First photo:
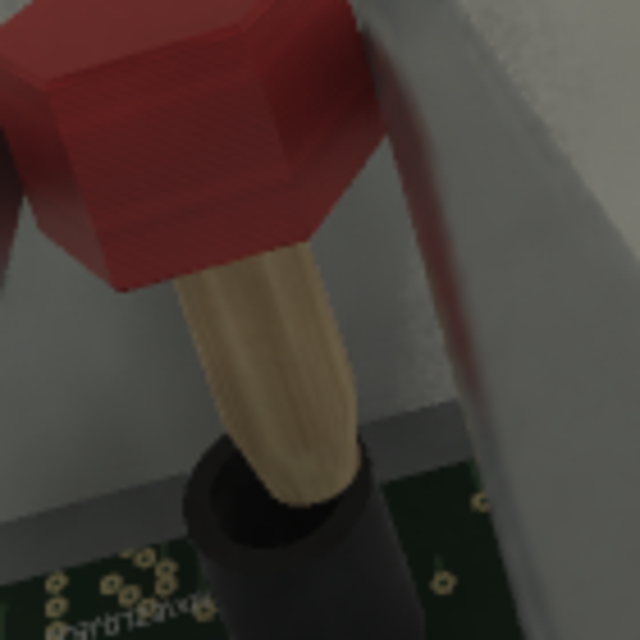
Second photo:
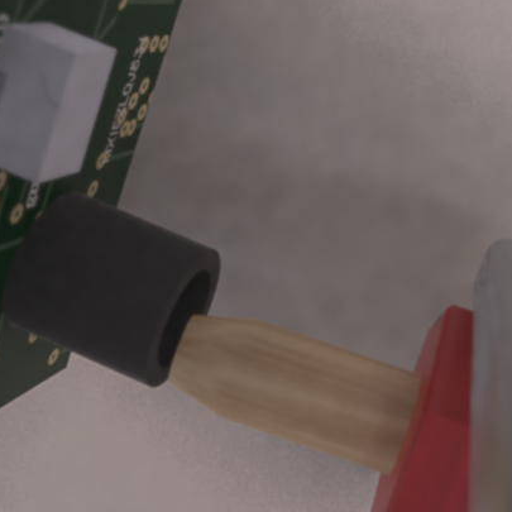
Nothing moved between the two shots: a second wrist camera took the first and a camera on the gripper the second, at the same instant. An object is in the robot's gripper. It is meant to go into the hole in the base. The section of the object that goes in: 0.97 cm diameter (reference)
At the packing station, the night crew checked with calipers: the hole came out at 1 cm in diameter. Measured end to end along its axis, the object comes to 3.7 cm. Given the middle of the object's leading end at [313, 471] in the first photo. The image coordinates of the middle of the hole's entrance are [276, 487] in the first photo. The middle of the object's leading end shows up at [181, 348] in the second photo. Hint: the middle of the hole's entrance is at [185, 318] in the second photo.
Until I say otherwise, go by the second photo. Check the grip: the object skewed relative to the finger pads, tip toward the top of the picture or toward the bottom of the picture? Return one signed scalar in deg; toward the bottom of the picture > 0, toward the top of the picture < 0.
+2

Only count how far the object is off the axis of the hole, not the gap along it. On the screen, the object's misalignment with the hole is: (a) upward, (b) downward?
(b) downward

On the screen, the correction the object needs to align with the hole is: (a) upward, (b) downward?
(a) upward

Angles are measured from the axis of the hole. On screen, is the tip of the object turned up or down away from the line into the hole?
down

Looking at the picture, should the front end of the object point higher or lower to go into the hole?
higher

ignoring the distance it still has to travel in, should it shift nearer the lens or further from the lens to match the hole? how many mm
nearer the lens, 1.0 mm

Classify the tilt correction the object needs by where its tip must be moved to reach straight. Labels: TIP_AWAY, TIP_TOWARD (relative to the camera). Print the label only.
TIP_AWAY

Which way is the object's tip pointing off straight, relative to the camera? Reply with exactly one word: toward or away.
toward

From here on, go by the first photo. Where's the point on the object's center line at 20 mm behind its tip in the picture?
[225, 216]

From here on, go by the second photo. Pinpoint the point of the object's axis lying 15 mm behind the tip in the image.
[331, 399]

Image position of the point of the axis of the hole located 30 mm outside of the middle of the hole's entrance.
[479, 446]

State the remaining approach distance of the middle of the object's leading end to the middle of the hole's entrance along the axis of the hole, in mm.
0.7 mm

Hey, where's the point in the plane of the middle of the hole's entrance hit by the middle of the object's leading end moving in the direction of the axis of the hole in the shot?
[175, 345]

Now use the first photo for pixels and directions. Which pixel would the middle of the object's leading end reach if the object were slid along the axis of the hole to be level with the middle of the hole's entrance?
[315, 479]

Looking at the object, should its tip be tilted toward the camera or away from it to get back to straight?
away
